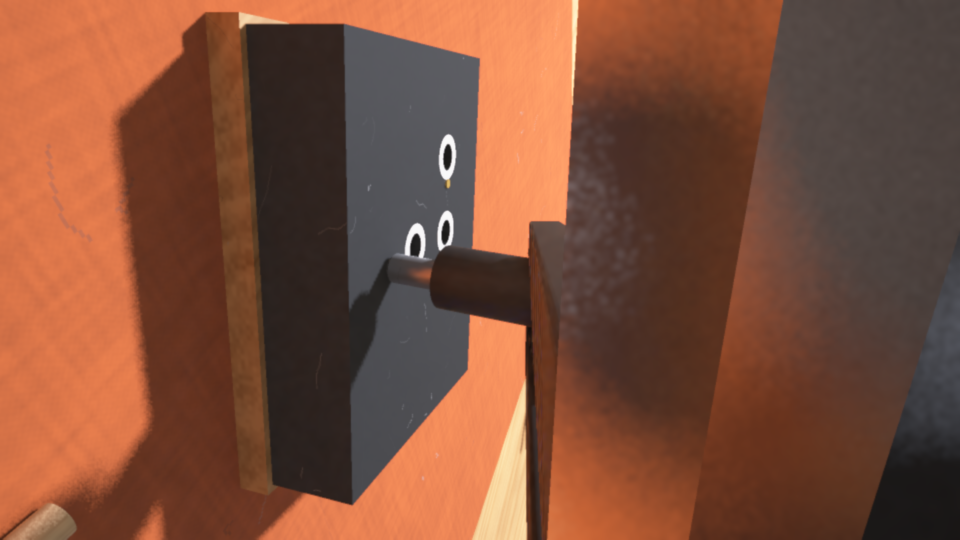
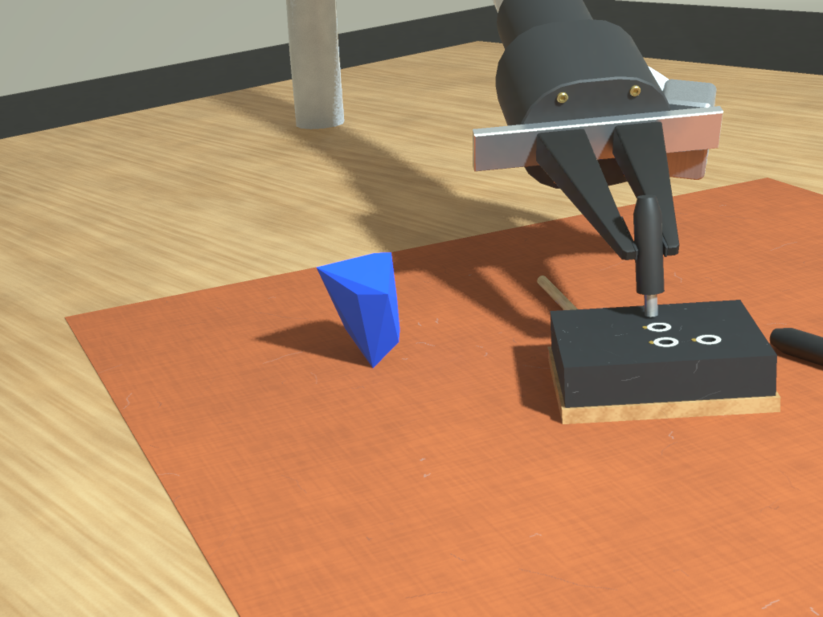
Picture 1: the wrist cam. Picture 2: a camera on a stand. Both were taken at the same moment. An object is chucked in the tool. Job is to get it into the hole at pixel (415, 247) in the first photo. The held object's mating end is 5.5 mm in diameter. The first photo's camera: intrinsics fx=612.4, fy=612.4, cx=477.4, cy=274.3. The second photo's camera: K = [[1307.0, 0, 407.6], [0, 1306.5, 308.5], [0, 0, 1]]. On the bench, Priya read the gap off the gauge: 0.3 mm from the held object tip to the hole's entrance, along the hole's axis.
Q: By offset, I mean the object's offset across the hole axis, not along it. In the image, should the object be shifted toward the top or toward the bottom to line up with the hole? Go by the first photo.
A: Toward the top
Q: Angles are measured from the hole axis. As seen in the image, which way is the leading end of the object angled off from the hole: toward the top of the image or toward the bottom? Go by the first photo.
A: top
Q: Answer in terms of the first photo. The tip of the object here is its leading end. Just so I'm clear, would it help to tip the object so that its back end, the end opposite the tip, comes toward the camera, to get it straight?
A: No
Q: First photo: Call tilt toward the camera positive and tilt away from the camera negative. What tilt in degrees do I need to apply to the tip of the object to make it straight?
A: +5°
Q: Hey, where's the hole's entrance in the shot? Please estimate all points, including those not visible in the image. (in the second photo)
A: (659, 327)
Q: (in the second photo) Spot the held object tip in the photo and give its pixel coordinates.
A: (651, 316)
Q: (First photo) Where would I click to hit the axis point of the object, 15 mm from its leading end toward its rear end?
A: (464, 280)
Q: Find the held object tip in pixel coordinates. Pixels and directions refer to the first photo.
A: (391, 267)
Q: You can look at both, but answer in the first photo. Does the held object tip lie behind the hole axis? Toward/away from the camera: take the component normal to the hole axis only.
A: no
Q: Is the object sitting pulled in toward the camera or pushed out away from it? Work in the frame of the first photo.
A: Pulled in toward the camera, 10.7 mm.
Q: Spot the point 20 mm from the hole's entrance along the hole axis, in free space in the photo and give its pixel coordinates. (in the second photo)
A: (658, 281)
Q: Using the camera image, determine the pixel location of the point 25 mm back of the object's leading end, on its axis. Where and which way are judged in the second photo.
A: (649, 258)
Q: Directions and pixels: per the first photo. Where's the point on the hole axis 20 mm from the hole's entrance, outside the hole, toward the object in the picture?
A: (510, 258)
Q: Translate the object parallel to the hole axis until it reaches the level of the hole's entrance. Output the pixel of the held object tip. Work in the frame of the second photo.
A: (651, 317)
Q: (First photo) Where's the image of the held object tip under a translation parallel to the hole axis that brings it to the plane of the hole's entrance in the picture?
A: (390, 267)
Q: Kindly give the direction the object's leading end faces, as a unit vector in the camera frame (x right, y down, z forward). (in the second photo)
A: [0.08, 0.96, 0.25]
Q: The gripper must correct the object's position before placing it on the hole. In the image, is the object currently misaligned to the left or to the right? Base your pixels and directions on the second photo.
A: To the left
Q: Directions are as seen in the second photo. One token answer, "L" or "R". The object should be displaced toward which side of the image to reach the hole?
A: R
